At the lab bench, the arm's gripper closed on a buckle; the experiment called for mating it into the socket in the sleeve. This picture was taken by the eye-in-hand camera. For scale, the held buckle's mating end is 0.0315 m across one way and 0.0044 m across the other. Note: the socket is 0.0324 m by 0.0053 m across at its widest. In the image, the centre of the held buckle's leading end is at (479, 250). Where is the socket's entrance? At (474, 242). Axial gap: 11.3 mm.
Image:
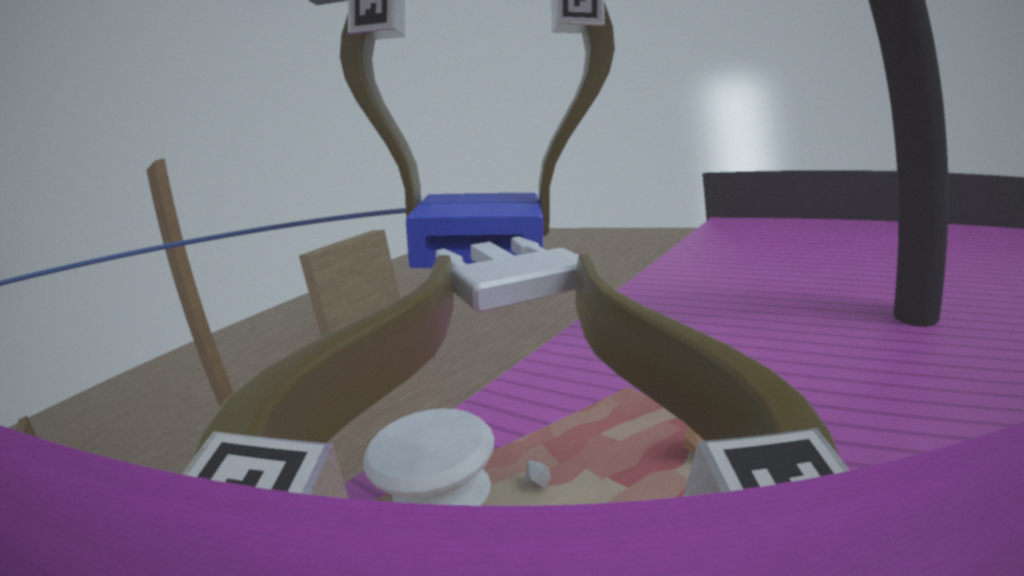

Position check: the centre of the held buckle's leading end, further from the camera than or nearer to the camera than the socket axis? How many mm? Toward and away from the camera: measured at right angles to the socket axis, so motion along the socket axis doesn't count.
2 mm nearer

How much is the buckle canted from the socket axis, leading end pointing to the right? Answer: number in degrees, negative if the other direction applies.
-28

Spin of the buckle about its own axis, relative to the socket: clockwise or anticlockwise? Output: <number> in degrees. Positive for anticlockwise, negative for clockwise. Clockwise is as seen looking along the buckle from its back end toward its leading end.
0
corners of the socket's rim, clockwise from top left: (424, 235), (523, 234), (523, 249), (425, 250)
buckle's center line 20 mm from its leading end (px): (511, 269)
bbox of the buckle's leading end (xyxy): [435, 236, 520, 264]
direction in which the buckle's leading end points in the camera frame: [-0.48, -0.33, 0.81]
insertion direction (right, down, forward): [0.00, -0.37, 0.93]
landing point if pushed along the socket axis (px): (482, 239)
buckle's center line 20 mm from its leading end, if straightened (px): (475, 272)
